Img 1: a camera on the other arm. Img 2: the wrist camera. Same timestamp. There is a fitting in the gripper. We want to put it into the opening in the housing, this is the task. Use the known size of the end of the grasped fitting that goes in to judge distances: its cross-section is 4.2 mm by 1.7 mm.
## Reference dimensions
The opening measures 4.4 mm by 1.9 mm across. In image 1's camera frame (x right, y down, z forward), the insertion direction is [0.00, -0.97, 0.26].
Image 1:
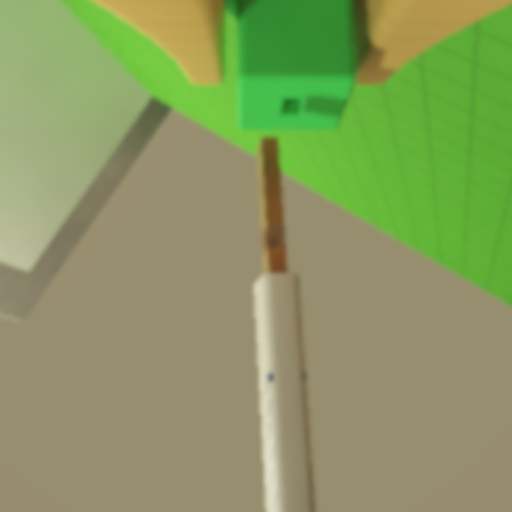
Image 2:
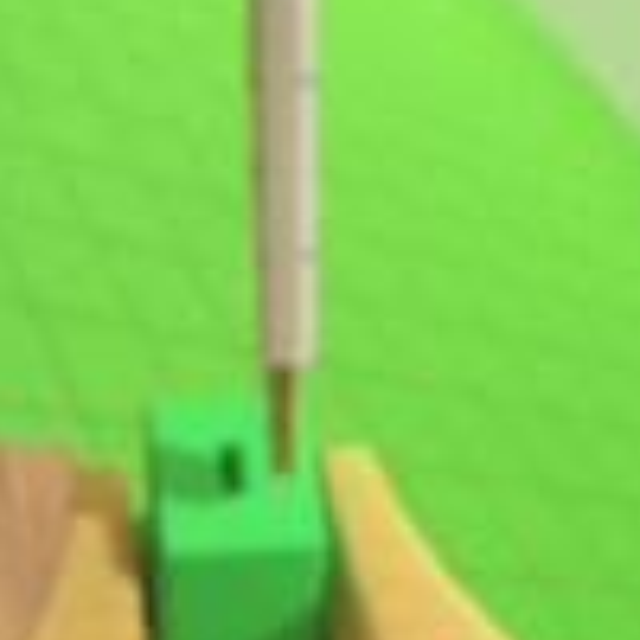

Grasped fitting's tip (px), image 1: (267, 143)
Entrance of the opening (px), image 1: (292, 107)
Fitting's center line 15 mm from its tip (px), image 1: (276, 296)
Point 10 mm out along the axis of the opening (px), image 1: (294, 200)
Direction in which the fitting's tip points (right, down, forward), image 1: [-0.05, -0.97, 0.24]
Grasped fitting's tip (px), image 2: (280, 454)
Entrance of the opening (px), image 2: (231, 467)
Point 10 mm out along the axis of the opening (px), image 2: (235, 372)
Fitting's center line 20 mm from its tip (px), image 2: (277, 238)
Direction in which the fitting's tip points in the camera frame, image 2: [0.06, 0.80, 0.60]
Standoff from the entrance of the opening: 5.1 mm
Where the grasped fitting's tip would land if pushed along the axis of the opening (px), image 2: (277, 500)
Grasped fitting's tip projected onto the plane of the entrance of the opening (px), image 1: (266, 95)

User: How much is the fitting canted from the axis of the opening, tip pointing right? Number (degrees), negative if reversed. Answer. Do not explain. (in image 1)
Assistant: -2.8

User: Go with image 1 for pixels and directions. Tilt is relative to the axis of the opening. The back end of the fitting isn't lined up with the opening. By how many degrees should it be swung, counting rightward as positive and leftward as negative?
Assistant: -2.8°

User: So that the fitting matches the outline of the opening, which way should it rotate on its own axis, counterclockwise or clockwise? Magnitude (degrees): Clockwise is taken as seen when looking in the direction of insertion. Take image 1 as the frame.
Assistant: Can't tell exactly from this view: probably between 2.0 deg clockwise and 27.0 deg counterclockwise. A closer look or another angle would help.

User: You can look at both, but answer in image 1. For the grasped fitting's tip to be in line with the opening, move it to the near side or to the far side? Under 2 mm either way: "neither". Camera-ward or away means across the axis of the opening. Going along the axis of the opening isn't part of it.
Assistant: Far side

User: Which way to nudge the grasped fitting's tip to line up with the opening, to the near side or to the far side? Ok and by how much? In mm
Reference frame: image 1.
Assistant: 3.3 mm to the far side

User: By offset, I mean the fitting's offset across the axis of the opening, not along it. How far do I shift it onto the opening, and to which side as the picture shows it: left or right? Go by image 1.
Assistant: 2.6 mm to the right

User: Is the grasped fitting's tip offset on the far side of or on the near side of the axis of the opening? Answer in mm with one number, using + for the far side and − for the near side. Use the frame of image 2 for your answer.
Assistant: -2.6

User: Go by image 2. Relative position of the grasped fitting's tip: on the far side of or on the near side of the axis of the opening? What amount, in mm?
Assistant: 2.6 mm to the near side
